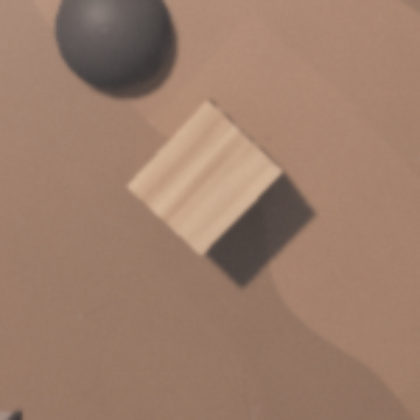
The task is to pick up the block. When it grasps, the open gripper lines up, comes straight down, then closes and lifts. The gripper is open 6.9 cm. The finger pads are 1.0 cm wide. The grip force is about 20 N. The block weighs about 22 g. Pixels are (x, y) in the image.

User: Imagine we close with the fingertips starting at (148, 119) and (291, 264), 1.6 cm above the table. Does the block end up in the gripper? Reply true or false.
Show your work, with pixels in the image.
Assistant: Way in: clear.
The fingers overlap it by 1.4 cm from their tips.
Width at the pads: 3.2 cm
Once gripped, the pads press on it head-on.
Weight: about 22 g
Center of mass: (206, 173), 0.1 cm horizontally from the middle of where it's gripped
The pads can hold that.
Answer: true
